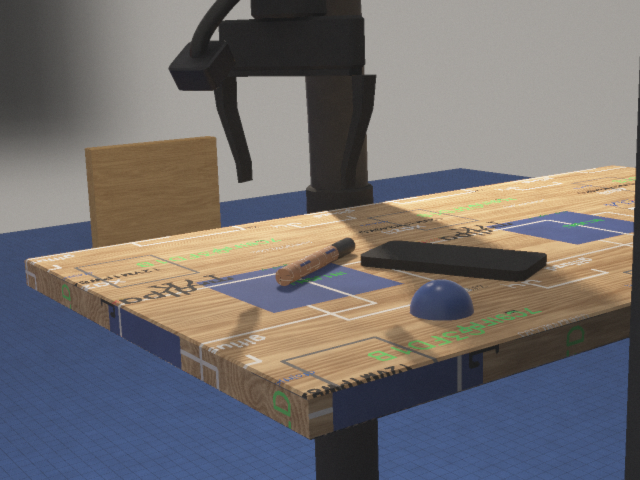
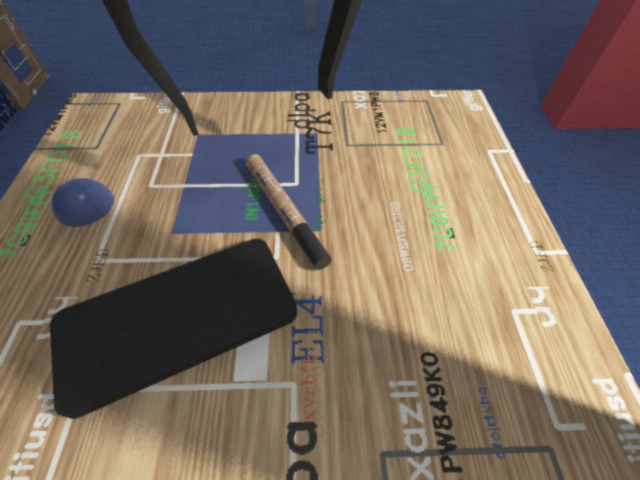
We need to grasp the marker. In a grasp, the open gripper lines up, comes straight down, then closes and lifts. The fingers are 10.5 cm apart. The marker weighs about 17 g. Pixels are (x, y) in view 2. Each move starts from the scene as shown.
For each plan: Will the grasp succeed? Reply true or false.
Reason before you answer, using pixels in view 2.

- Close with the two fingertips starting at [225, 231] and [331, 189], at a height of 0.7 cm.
Way in: clear.
The fingers overlap it by 1.0 cm from their tips.
Width at the pads: 1.5 cm
Once gripped, the pads press on it head-on.
Weight: about 17 g
Center of mass: [284, 206], 0.0 cm horizontally from the middle of where it's gripped
The pads can hold that.
Answer: true

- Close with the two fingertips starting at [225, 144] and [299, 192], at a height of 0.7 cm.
Way in: clear.
The fingers overlap it by 0.9 cm from their tips.
They meet a corner or a slope.
That's too steep for friction to hold.
Answer: false
